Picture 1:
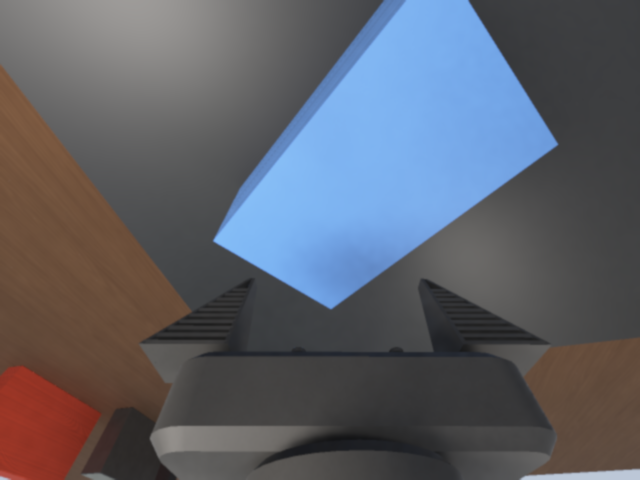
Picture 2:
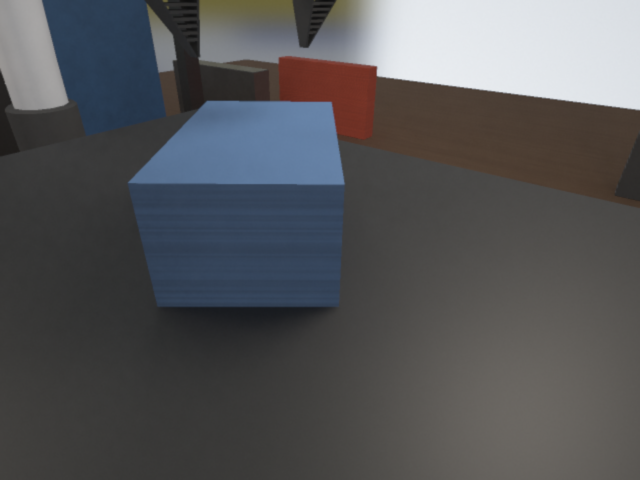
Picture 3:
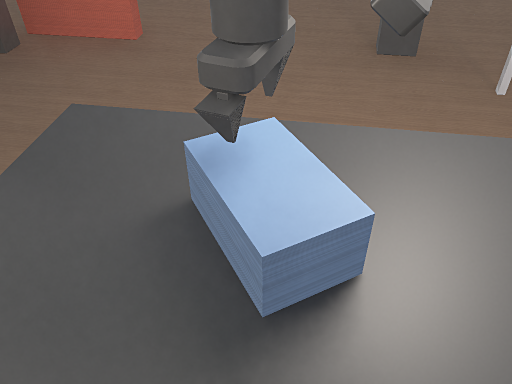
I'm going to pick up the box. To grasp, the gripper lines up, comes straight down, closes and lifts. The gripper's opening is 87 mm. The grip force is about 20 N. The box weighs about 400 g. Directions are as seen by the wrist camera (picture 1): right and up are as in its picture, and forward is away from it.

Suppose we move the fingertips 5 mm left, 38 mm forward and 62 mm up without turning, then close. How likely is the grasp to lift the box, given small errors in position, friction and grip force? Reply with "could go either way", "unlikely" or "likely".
unlikely

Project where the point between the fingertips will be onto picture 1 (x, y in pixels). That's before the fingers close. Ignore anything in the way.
(326, 182)

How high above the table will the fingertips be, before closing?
59 mm

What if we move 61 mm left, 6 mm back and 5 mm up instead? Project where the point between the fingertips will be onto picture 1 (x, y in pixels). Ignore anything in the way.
(219, 274)

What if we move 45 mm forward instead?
(333, 273)

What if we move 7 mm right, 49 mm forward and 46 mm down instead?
(342, 336)

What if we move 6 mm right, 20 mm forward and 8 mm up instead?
(345, 264)

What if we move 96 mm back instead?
(370, 362)

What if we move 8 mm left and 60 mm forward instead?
(322, 270)

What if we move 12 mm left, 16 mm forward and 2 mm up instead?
(315, 276)

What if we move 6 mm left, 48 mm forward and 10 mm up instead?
(325, 257)
